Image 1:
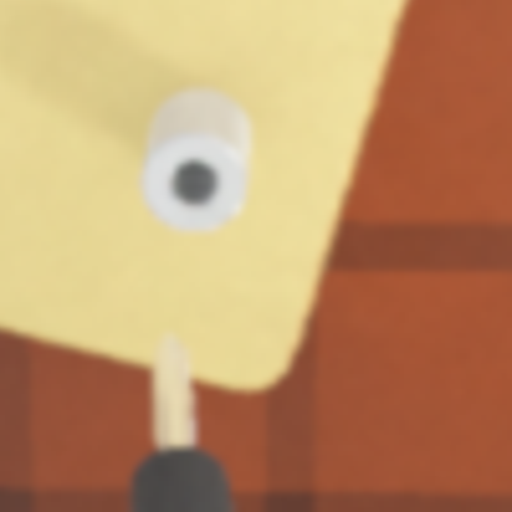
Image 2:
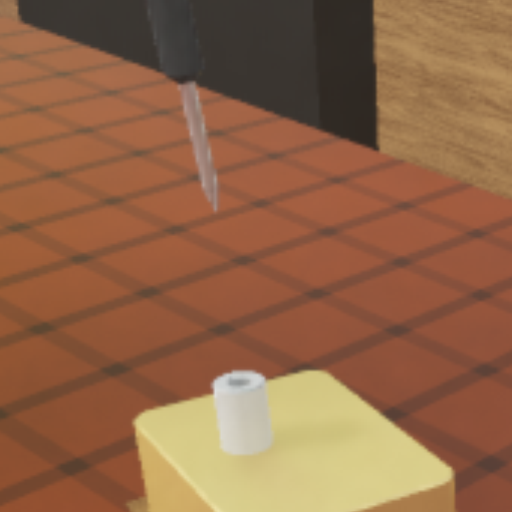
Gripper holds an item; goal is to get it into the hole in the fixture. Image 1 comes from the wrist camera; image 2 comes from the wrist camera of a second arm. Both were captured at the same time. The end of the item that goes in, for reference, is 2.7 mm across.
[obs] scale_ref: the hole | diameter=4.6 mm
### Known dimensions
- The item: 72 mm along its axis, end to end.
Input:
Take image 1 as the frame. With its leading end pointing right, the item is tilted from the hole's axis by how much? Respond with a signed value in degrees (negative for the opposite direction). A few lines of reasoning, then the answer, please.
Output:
Leading end at (168, 334)
20 mm back along its center line: (177, 454)
If it were straight, that would be at (151, 447)
The difference has a component of 26.5 px right
At about 14.03 px/mm, that's 26.5 / 14.03 = 1.9 mm
Its back end leans asin(1.9 / 20) = 5° that way, so its leading end points left
Answer: -5

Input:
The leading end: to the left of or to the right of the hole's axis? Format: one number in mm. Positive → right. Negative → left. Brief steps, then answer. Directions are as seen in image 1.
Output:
Leading end at (168, 334), hole at (193, 183)
Gap along the axis ≈ 33.3 mm
Pushed straight in, it lands at (190, 189)
Its miss has a component of 2.5 px left
Scale that way ≈ 10.75 px/mm
Offset = 2.5 / 10.75 = 0.2 mm
Answer: -0.2
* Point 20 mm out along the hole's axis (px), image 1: (181, 264)
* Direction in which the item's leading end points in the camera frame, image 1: [0.00, -0.42, 0.91]
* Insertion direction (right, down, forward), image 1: [0.09, -0.39, 0.92]
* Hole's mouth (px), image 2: (239, 381)
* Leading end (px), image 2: (216, 211)
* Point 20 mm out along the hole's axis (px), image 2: (226, 282)
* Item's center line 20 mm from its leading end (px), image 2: (190, 100)
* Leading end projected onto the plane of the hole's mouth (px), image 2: (238, 379)
